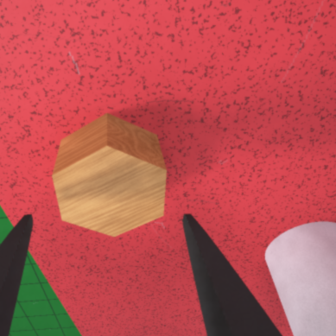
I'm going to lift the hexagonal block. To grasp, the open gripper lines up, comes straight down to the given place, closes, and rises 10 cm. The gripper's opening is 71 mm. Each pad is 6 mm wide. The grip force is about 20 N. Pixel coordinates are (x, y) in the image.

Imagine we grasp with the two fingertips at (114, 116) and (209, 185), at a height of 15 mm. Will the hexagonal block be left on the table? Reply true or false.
true
